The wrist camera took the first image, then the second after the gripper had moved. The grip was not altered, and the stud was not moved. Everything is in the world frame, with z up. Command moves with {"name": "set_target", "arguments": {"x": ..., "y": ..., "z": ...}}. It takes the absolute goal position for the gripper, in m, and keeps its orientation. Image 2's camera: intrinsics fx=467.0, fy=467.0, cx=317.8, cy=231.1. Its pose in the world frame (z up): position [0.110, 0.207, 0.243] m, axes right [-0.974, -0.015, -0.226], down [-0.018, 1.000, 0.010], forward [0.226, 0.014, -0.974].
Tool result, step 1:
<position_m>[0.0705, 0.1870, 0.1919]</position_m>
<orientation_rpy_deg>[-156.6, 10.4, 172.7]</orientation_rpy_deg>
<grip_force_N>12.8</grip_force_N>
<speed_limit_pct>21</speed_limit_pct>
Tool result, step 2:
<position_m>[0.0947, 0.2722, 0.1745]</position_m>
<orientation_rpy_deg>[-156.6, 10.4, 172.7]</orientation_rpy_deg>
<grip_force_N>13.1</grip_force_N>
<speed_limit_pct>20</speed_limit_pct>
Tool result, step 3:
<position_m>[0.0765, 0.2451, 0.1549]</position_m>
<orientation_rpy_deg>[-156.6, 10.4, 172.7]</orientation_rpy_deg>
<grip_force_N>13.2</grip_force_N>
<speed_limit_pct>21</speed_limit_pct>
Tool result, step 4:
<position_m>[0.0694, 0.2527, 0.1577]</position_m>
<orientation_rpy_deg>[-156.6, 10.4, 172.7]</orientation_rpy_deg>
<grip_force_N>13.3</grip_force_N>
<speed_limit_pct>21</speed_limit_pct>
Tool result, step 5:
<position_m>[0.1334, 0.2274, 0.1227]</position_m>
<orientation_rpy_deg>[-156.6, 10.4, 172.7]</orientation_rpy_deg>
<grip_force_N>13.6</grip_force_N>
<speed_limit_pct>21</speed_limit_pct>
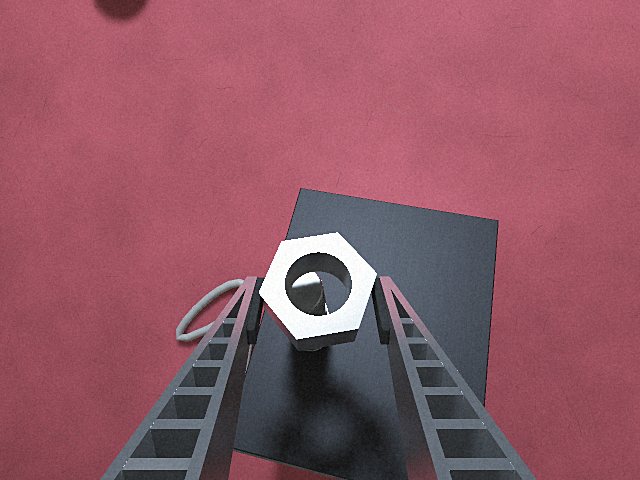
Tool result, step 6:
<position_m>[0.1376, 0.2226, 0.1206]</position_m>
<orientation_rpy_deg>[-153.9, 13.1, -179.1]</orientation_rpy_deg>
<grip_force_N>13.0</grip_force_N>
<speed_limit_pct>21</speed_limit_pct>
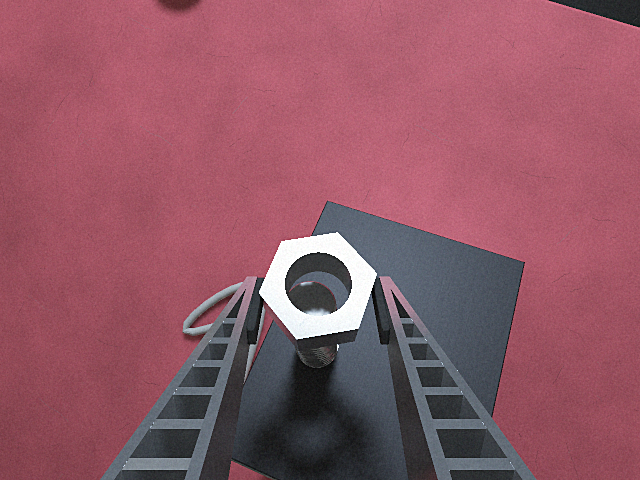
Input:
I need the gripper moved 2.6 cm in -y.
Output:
{"name": "set_target", "arguments": {"x": 0.1376, "y": 0.1966, "z": 0.1206}}
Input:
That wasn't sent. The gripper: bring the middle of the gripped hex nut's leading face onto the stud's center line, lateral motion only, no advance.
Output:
{"name": "set_target", "arguments": {"x": 0.1405, "y": 0.2216, "z": 0.1205}}
